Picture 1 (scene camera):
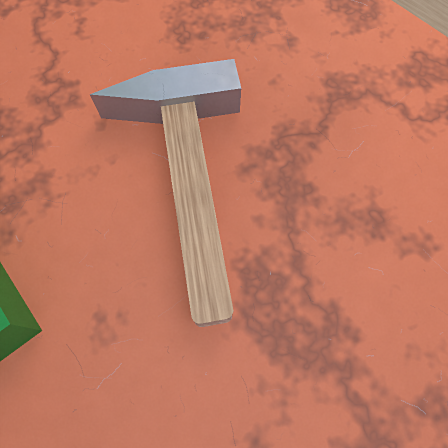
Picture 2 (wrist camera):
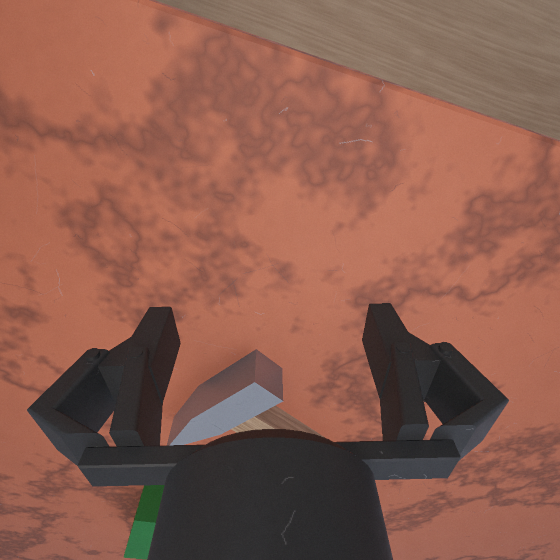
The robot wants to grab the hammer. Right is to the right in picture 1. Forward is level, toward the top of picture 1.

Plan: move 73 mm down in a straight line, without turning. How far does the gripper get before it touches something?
About 68 mm
